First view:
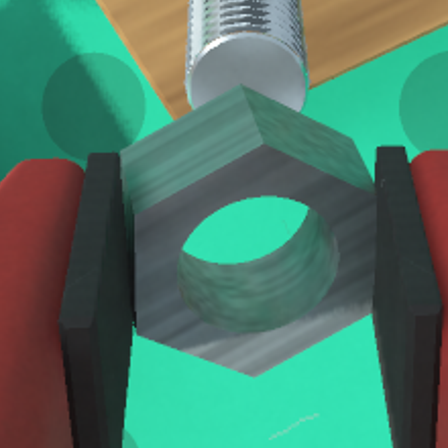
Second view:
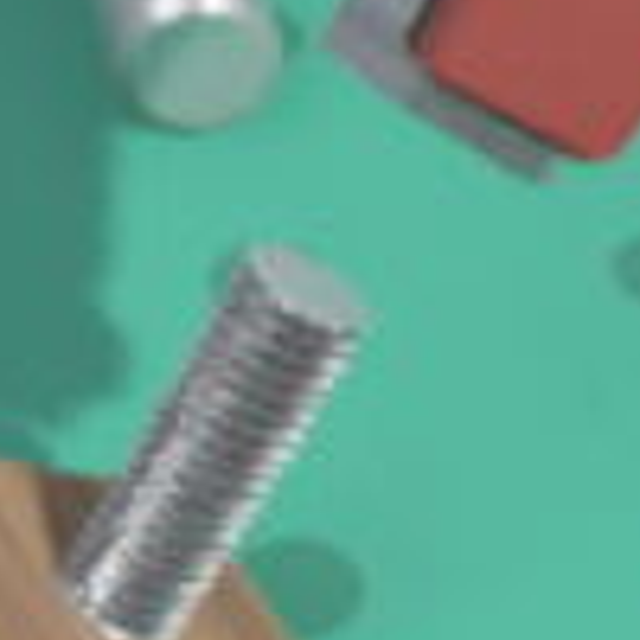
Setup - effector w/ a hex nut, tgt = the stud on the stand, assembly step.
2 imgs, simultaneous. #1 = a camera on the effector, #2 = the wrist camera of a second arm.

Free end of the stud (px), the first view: (248, 89)
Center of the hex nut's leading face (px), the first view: (236, 200)
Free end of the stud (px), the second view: (312, 284)
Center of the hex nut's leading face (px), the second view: (439, 118)
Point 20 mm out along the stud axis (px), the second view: (436, 79)
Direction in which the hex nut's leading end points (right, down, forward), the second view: [-0.52, 0.80, 0.29]
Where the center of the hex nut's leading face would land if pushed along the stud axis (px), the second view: (329, 298)
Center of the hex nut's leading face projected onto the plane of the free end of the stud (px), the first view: (234, 103)

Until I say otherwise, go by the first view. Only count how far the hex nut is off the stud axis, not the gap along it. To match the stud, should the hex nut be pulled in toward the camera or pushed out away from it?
Pulled in

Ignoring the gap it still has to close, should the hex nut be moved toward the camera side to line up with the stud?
Yes
